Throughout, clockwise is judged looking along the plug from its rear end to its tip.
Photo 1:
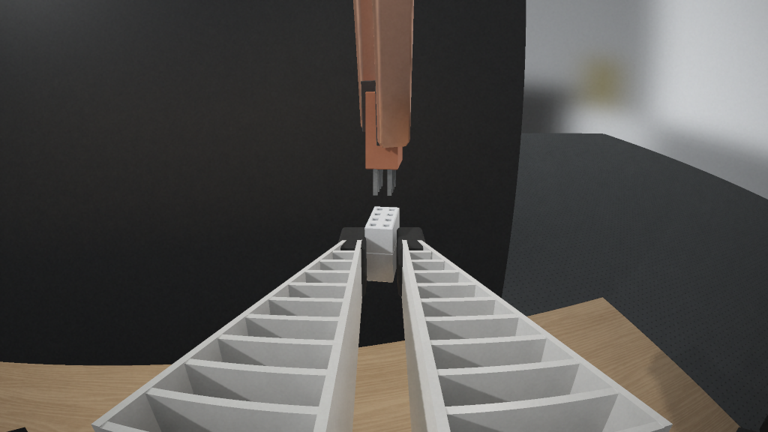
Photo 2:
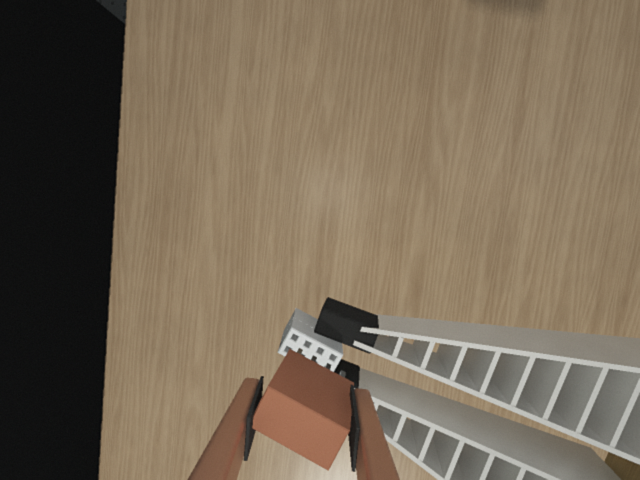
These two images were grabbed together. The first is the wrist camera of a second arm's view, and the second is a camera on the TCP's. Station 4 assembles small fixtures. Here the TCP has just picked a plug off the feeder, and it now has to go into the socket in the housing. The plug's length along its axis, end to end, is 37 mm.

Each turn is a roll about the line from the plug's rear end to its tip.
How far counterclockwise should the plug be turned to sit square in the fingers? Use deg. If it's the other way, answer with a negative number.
+21
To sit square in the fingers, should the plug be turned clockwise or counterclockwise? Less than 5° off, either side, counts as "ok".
counterclockwise
